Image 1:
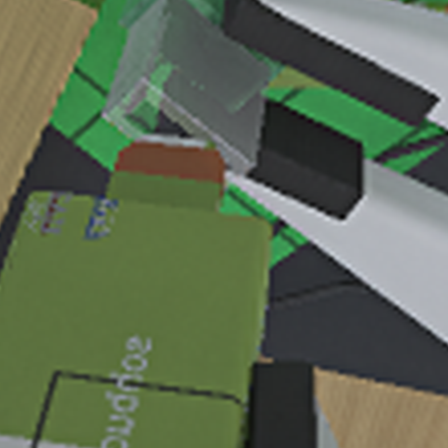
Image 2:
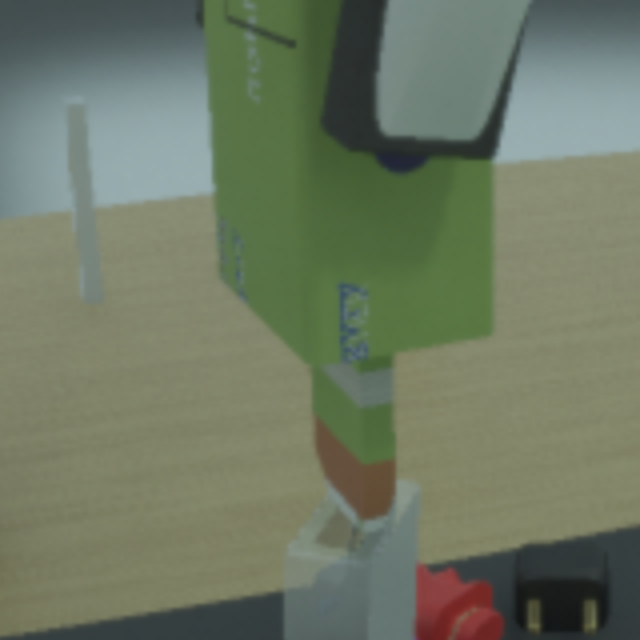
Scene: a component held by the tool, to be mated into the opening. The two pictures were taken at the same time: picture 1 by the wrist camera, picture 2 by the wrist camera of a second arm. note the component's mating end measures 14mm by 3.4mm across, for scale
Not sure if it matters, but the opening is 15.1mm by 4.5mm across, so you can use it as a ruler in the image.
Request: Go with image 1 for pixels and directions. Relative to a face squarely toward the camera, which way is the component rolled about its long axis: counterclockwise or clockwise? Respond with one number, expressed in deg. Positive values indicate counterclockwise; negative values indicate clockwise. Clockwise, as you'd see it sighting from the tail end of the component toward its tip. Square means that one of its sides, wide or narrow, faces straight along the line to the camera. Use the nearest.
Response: 10
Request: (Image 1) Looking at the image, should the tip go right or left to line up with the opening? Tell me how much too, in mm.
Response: 0 mm
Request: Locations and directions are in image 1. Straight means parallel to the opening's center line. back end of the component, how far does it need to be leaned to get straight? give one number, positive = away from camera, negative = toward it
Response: -3°
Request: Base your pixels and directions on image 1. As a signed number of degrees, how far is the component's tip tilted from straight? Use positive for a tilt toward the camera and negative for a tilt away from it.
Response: +3°
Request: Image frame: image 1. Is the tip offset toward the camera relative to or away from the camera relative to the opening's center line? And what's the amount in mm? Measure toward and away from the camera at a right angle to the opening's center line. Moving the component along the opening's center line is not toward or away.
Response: 0 mm
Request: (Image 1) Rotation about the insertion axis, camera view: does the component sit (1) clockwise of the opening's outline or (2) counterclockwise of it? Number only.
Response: 2
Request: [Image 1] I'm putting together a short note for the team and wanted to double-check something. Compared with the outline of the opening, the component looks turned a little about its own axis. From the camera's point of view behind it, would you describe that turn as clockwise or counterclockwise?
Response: Counterclockwise
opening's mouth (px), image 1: (177, 142)
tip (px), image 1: (178, 143)
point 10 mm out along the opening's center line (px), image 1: (166, 188)
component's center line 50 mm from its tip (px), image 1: (105, 432)
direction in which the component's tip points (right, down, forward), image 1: [0.14, -0.58, 0.80]
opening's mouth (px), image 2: (355, 514)
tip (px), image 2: (355, 512)
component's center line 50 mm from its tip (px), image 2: (339, 22)
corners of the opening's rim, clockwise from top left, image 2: (355, 480), (395, 486), (355, 551), (311, 544)
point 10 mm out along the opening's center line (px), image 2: (357, 425)
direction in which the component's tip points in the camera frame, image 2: [0.01, 0.92, 0.39]
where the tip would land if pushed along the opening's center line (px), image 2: (355, 514)
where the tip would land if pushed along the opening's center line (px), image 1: (178, 142)
